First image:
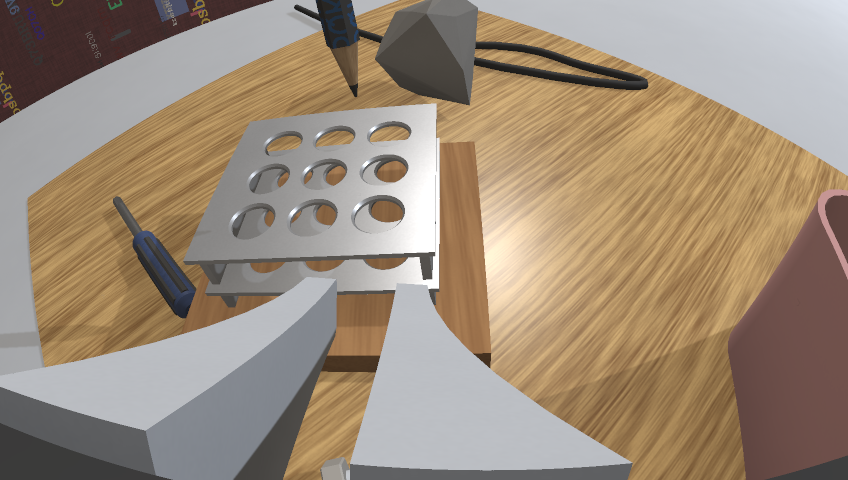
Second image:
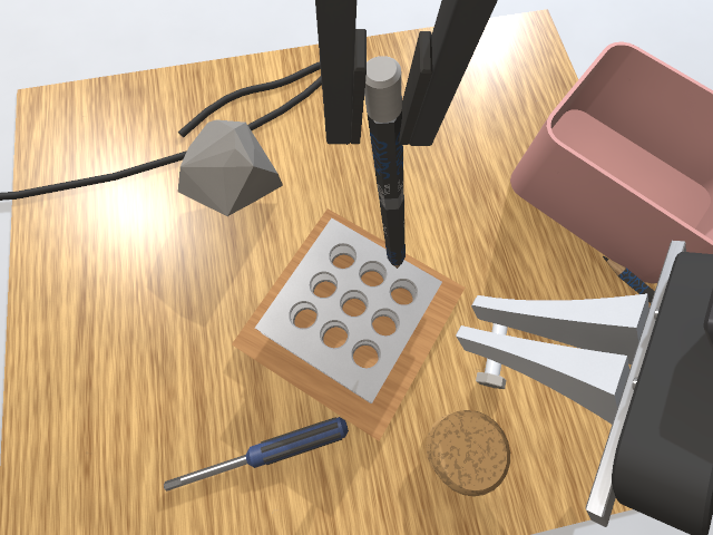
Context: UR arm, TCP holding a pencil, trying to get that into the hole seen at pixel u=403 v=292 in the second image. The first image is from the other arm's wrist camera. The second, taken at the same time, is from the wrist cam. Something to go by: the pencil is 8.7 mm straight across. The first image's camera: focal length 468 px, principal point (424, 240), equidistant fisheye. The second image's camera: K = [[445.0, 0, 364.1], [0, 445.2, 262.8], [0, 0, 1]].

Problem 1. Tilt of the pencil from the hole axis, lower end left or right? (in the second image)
Right

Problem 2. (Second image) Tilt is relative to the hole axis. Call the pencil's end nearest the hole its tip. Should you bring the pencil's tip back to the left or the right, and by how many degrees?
The left, 6°

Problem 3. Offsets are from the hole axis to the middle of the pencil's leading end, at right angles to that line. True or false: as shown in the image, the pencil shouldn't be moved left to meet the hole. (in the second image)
True

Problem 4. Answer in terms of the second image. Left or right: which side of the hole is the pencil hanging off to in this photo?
left

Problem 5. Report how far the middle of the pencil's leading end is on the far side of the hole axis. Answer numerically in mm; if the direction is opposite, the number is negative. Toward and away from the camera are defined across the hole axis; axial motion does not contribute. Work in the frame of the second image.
0.8
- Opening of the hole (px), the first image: (377, 213)
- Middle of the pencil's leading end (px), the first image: (356, 96)
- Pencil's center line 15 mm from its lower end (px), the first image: (343, 44)
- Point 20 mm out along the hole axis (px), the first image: (366, 161)
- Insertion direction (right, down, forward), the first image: [0.09, 0.67, 0.74]
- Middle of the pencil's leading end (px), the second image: (397, 267)
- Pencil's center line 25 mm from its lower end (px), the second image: (395, 250)
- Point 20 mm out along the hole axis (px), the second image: (407, 282)
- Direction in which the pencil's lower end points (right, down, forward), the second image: [0.09, 0.32, 0.94]
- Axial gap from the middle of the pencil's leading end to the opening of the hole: 36.5 mm
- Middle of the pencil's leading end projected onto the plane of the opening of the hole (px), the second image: (391, 286)
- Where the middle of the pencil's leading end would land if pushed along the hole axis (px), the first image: (377, 196)
